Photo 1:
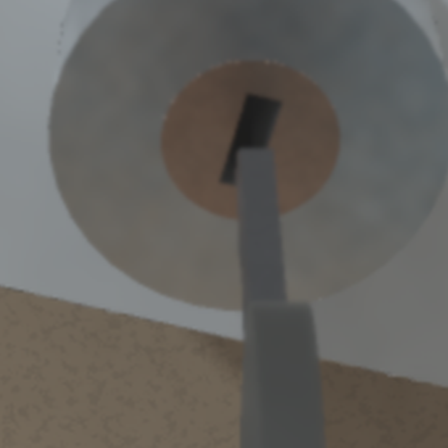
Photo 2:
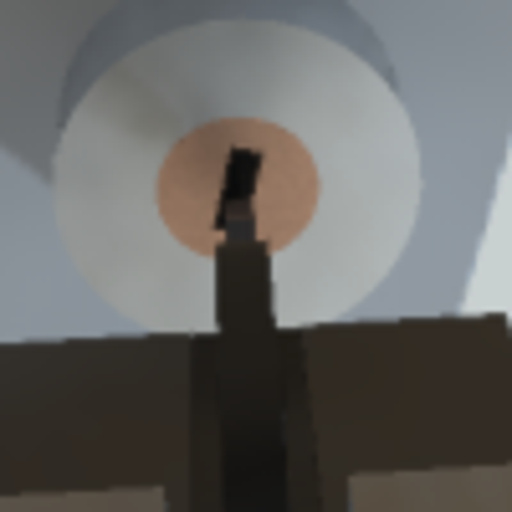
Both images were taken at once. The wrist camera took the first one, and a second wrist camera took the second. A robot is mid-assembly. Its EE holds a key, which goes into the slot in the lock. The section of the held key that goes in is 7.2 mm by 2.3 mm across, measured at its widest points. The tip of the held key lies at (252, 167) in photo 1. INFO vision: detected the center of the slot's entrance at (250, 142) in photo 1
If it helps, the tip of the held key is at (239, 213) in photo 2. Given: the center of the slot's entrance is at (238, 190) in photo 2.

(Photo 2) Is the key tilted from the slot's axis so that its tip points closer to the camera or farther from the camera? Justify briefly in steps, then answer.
If it were straight, the key would be seen about 29° from end-on
It's seen about 23° from end-on
Its rear end leans 29 - 23 = 6° closer to the camera, so its tip points farther from the camera
So: farther
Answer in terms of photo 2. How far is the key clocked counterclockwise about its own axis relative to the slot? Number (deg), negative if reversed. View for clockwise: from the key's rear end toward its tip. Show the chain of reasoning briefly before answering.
Across its tip, its midline runs from (224, 214) to (254, 212)
Matched to the slot, that would run from (224, 210) to (253, 215)
So it's rolled about 14° counterclockwise
So: 14
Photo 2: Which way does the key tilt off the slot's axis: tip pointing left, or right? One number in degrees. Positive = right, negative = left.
1
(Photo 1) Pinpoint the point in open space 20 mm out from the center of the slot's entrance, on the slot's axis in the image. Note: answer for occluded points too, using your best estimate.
(255, 289)
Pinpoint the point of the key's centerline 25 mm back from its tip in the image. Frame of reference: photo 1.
(270, 399)
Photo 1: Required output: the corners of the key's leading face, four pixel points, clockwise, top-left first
(237, 155), (269, 155), (268, 180), (236, 180)
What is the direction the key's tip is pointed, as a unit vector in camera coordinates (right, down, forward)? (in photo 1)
[0.00, -0.68, 0.73]
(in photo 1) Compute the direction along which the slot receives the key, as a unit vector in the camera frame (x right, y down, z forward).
[0.03, -0.60, 0.80]
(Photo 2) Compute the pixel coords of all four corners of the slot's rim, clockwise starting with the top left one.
(230, 146), (264, 151), (245, 234), (212, 229)
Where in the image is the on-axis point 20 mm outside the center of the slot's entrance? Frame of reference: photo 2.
(253, 322)
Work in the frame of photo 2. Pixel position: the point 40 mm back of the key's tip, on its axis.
(255, 479)
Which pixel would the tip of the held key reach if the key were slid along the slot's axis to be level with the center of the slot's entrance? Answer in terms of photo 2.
(236, 190)
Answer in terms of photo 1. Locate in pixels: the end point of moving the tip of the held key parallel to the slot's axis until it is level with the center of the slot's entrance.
(251, 142)
